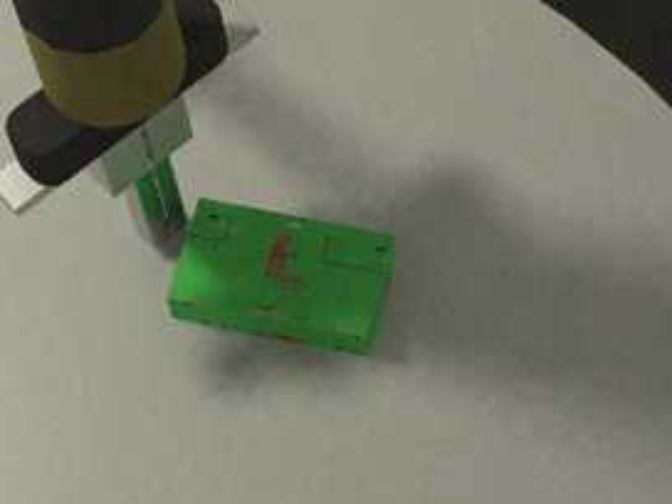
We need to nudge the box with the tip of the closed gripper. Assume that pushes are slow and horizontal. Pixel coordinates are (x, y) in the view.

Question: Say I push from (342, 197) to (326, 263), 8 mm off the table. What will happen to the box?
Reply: It slides, and turns clockwise by about 20° (seen from above).
